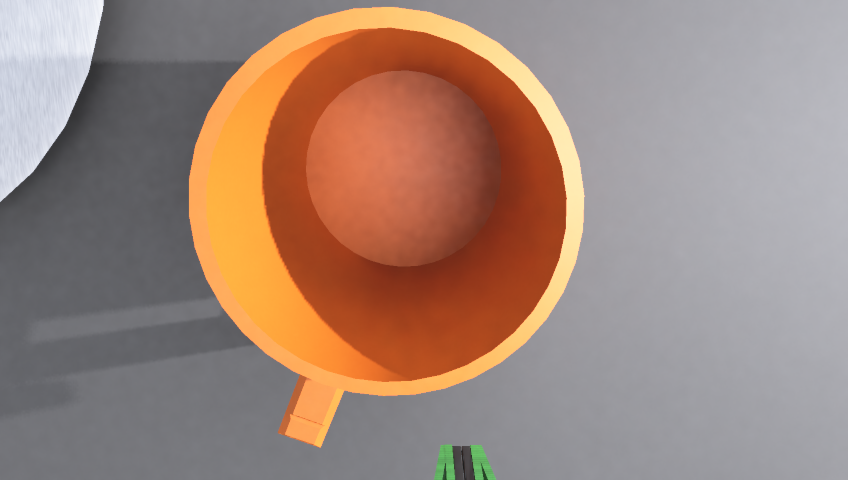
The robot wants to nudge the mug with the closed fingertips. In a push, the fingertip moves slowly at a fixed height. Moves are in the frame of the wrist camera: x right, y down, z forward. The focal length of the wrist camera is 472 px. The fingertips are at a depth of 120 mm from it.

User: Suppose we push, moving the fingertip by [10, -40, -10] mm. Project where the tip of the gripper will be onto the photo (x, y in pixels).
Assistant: [507, 308]

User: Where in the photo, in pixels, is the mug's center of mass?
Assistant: [392, 204]

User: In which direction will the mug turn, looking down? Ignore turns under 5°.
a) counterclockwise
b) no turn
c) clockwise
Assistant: a

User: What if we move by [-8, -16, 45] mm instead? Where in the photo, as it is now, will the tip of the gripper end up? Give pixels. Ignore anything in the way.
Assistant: [427, 354]
